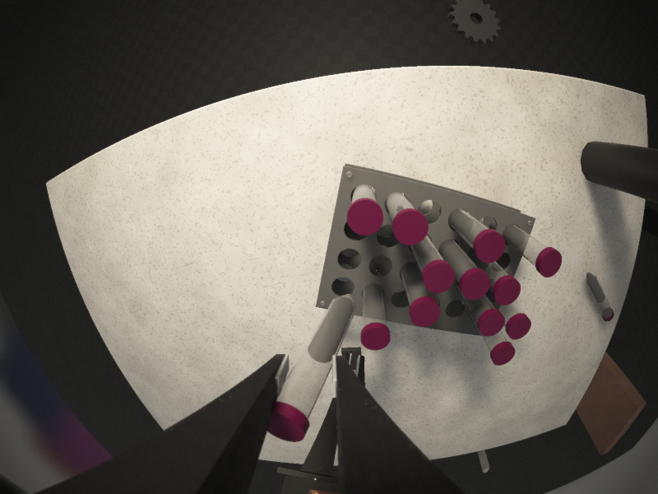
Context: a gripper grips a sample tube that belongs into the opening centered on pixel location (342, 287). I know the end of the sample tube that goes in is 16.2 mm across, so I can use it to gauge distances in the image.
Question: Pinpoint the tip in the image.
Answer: (348, 296)
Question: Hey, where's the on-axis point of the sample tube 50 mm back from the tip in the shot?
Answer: (326, 341)
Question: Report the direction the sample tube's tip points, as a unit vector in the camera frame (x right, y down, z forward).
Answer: [0.29, -0.33, 0.90]
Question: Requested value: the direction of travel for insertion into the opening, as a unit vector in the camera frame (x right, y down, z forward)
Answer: [0.10, -0.35, 0.93]
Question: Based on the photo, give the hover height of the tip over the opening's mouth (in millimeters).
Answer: 40 mm
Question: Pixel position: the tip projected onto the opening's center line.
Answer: (339, 315)
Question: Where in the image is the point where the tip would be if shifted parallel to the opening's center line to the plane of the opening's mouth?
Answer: (350, 270)
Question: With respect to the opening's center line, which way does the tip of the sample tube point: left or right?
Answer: Right
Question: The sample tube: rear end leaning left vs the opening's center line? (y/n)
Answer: Yes
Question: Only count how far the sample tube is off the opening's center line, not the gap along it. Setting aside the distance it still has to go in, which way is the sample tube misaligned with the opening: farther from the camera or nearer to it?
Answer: Nearer
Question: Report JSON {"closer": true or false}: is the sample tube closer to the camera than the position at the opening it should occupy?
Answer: {"closer": true}
